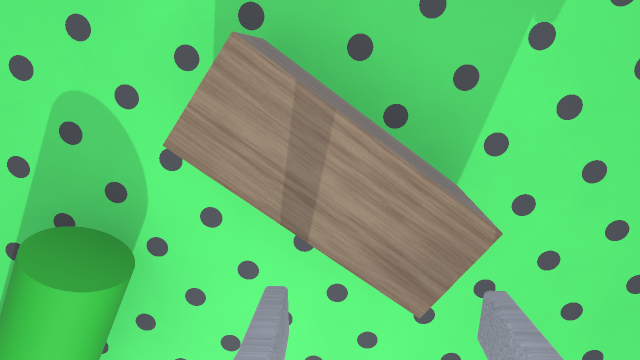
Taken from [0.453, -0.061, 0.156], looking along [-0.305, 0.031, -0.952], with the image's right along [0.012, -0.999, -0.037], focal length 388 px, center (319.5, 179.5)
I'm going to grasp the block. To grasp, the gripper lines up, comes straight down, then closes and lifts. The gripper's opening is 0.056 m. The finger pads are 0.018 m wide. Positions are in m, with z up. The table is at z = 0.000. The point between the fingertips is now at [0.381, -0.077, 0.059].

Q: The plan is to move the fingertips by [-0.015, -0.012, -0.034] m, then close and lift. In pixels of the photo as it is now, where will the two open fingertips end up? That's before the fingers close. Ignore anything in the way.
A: [329, 289] and [474, 292]

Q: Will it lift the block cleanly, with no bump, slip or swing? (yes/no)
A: no

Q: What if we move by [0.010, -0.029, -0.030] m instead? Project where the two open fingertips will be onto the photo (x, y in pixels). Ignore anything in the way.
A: [379, 237] and [538, 240]
